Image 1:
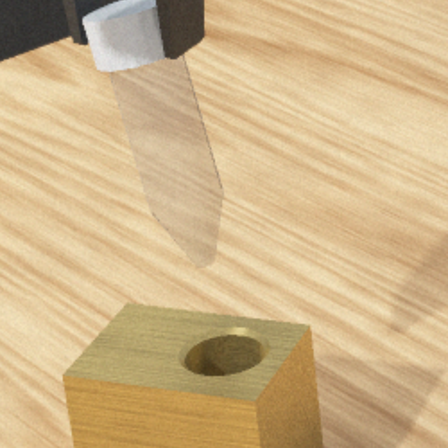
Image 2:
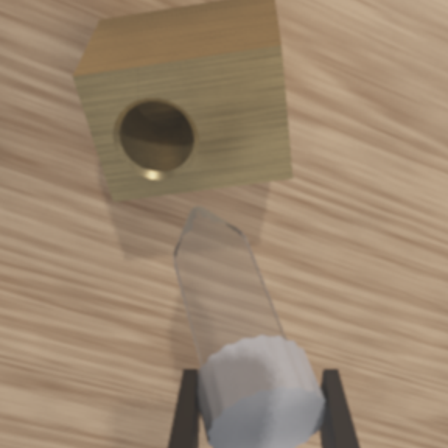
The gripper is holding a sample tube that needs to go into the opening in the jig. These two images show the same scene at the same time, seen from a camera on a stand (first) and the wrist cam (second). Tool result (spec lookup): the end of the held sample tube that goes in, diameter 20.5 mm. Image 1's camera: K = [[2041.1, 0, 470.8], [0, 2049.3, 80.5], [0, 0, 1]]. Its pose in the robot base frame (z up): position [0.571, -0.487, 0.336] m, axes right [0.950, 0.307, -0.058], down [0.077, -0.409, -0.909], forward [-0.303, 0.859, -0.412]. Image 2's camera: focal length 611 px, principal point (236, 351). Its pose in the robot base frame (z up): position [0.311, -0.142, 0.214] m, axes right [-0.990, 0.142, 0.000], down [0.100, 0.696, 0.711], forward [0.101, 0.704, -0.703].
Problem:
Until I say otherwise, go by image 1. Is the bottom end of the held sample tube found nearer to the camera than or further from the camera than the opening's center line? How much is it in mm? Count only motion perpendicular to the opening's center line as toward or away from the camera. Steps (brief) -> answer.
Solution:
Image 1: tip at (205, 263), opening at (224, 351)
Image 2: tip at (197, 213), opening at (156, 140)
Let g be the gap along the axis, d the offset away from image 1's camera, and s the offset to the right in image 1
s ≈ -2.0 mm
In image 1 it looks 24.1 mm out along the axis: 0.86 g + 0.52 d = 24.1
In image 2 it looks 15.2 mm across the axis (right is positive): 0.79 d - 0.62 s = 15.2
Solving: g = 17.3 mm, d = 17.7 mm
Answer: further, 17.7 mm

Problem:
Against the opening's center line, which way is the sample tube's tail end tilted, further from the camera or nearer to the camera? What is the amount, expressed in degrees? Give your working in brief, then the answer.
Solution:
If it were straight, the sample tube would be seen about 61° from end-on
It's seen about 73° from end-on
Its tail end leans 73 - 61 = 12° further from the camera, so its tip points nearer to the camera
Answer: further, 12°

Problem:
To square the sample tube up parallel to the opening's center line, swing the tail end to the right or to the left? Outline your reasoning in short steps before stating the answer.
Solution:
Tip at (205, 263)
50 mm back along its center line: (154, 92)
If it were straight, that would be at (184, 98)
The difference has a component of 29.0 px to the left
At about 3.8 px/mm, that's 29.0 / 3.8 = 7.6 mm
Its tail end leans asin(7.6 / 50) = 9° that way, so its tip points to the right
Answer: right
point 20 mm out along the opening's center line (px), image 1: (216, 286)
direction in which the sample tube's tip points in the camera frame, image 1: [0.24, 0.94, 0.25]
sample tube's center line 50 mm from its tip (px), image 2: (240, 341)
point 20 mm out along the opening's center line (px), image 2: (149, 176)
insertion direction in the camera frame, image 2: [0.00, -0.71, 0.70]
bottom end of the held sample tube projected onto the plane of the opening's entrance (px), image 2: (200, 181)
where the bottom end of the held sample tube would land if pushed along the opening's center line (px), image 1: (212, 319)

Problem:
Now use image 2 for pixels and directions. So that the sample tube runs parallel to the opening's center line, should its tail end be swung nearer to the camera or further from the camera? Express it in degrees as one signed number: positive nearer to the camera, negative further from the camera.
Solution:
1
